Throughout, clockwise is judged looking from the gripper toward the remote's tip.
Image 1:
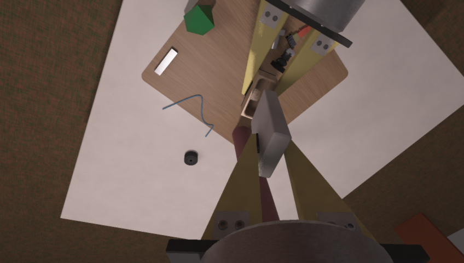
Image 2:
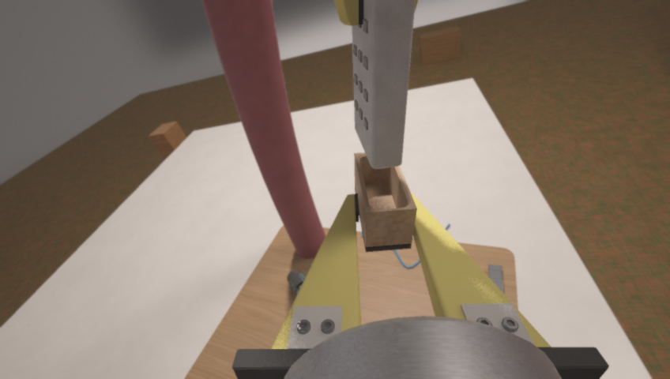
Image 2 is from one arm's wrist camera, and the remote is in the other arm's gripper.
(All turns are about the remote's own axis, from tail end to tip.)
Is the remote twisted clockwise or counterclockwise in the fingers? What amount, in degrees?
Clockwise, 20°
